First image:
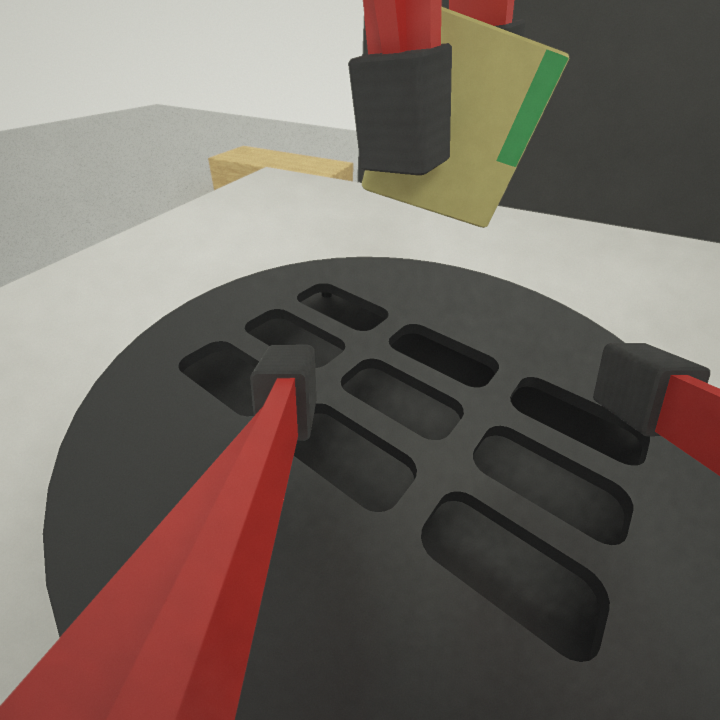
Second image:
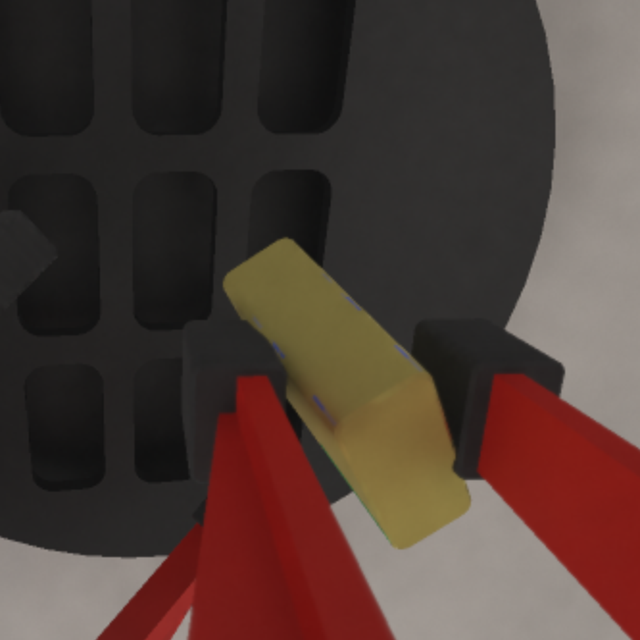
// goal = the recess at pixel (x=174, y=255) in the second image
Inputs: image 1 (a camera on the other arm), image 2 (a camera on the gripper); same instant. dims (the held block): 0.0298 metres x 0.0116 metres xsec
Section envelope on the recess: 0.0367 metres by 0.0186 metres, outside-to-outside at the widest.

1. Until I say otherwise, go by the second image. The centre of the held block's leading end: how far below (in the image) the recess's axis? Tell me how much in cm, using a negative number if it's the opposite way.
-0.6
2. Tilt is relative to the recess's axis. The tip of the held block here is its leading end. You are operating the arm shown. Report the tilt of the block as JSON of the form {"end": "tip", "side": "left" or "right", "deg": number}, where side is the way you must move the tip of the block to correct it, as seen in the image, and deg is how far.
{"end": "tip", "side": "right", "deg": 9}
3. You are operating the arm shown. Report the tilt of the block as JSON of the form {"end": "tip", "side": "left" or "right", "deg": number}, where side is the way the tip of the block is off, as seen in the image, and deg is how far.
{"end": "tip", "side": "left", "deg": 9}
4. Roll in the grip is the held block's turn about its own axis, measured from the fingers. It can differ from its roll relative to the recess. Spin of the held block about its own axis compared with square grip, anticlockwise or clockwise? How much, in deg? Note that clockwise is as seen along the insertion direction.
anticlockwise, 29°
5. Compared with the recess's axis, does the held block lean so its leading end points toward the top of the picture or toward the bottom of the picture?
up
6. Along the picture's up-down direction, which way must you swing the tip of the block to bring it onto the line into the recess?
Downward
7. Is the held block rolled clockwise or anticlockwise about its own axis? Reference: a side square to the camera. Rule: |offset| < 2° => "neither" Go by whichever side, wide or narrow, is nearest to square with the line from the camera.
clockwise
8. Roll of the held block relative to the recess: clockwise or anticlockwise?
anticlockwise
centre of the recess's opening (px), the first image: [400, 395]
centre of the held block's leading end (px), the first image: [424, 202]
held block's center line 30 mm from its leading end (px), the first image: [484, 40]
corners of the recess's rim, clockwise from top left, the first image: [333, 383], [369, 354], [470, 406], [439, 447]
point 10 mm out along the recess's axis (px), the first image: [404, 370]
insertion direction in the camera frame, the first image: [-0.05, 0.76, 0.65]
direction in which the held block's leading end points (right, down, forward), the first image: [-0.27, 0.75, 0.61]
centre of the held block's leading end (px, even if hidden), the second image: [288, 324]
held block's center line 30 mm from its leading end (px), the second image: [403, 463]
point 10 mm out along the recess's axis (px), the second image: [182, 270]
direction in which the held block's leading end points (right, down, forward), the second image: [-0.30, -0.56, 0.77]
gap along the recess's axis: 5.3 cm
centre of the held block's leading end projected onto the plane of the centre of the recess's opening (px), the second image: [213, 227]
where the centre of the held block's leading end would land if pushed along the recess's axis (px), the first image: [398, 371]
